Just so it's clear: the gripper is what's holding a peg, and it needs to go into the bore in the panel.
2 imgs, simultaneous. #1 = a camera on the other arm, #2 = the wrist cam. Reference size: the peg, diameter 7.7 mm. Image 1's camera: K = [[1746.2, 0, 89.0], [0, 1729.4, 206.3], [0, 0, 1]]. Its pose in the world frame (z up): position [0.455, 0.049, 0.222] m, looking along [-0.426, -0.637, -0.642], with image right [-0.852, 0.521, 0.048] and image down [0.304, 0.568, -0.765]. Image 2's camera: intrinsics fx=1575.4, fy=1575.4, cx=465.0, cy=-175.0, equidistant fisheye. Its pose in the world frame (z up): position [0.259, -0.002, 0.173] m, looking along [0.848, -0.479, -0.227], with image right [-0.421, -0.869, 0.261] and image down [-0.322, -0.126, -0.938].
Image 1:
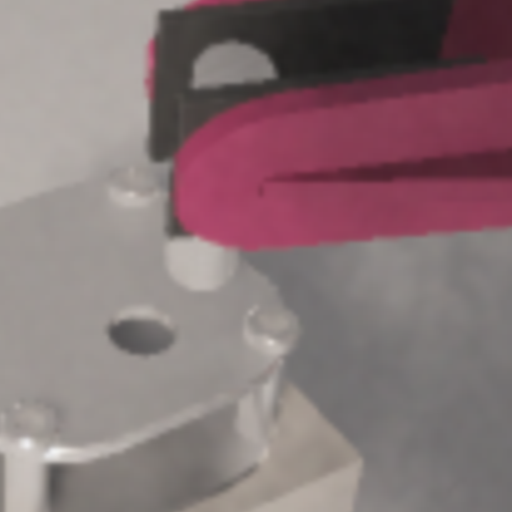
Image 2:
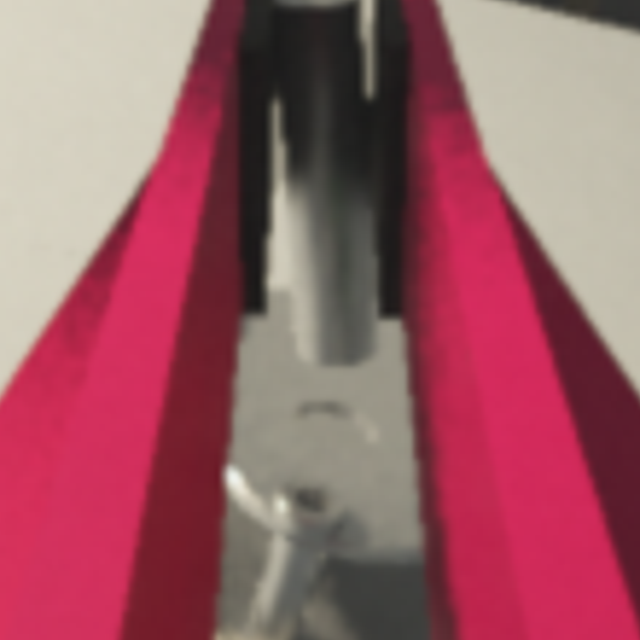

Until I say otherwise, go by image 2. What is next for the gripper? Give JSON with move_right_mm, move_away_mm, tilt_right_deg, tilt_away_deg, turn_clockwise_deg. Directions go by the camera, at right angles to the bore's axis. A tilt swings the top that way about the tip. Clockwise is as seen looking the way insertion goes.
{"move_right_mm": 1.6, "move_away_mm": 5.5, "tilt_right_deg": 17, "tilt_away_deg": -1, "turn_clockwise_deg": 0}
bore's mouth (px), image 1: (142, 331)
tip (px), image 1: (200, 260)
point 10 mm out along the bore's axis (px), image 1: (148, 267)
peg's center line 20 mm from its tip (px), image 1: (219, 158)
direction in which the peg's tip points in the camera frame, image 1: [-0.04, 0.55, 0.84]
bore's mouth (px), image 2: (334, 425)
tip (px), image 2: (339, 346)
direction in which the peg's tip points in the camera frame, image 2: [0.03, 0.98, 0.20]
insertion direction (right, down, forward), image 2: [-0.26, 0.94, 0.23]
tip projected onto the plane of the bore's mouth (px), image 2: (308, 452)
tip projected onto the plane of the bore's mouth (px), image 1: (190, 342)
